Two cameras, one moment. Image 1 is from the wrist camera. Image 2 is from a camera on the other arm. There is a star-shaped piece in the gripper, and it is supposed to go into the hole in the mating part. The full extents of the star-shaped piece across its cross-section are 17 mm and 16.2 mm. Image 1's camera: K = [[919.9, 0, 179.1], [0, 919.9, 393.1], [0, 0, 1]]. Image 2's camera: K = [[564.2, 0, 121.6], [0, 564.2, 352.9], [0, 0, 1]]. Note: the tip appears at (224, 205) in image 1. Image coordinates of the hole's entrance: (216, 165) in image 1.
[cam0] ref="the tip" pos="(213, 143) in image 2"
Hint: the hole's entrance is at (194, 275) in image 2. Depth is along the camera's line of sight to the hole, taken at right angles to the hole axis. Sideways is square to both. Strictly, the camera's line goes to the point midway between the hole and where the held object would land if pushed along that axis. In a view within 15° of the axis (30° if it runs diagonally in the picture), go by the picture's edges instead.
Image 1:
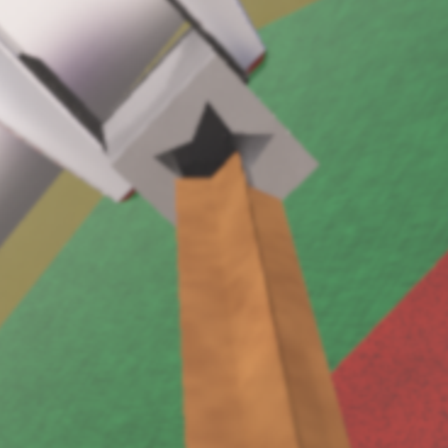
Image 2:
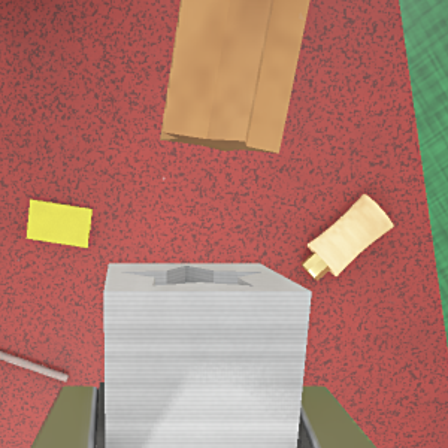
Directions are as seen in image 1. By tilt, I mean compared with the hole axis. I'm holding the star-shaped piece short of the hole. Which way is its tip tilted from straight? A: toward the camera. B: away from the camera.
A
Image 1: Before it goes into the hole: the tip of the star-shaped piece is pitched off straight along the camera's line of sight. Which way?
Toward the lens
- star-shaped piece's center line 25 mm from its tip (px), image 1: (235, 280)
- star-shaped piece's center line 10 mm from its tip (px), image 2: (227, 63)
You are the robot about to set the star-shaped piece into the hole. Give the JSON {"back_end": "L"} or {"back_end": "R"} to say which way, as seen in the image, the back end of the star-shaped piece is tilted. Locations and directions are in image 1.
{"back_end": "L"}
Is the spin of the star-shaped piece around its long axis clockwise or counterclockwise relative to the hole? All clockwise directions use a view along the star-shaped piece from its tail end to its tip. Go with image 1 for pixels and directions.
clockwise
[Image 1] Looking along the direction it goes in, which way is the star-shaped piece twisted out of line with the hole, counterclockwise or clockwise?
It's twisted 20° clockwise out of line.
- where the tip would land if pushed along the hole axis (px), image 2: (208, 275)
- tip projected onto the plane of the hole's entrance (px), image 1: (208, 174)
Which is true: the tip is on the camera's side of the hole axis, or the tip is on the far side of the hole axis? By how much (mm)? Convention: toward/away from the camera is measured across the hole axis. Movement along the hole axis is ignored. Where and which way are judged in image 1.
1 mm to the far side
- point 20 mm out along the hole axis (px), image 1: (235, 199)
